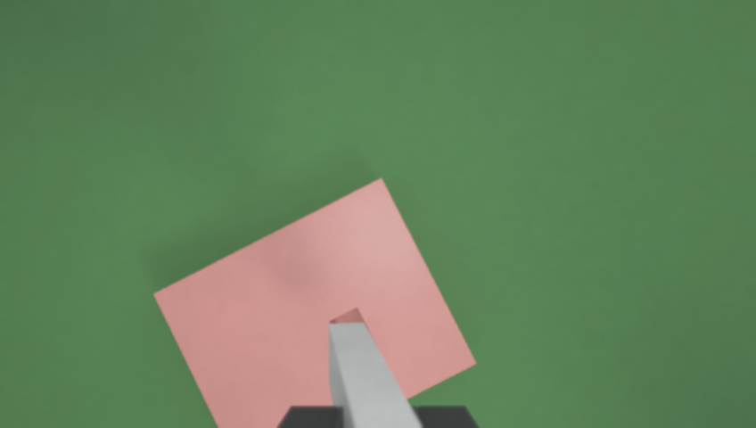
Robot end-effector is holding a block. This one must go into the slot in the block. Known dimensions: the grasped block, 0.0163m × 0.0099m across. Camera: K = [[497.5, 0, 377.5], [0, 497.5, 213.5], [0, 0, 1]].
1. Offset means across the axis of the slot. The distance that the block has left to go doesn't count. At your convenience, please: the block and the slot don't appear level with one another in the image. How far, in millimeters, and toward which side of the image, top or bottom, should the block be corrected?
Toward the bottom, 1.4 mm
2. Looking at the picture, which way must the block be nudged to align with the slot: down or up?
Down
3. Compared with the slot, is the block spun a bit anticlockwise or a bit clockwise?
clockwise
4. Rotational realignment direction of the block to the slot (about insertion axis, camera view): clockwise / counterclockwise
counterclockwise
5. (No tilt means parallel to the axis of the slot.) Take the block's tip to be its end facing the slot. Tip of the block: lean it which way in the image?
Right
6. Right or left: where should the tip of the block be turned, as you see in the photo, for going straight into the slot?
right
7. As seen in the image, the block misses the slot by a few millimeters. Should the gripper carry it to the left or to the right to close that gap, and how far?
To the right, 0.7 mm
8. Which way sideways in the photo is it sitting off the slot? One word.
left
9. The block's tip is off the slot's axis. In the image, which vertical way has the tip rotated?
Up
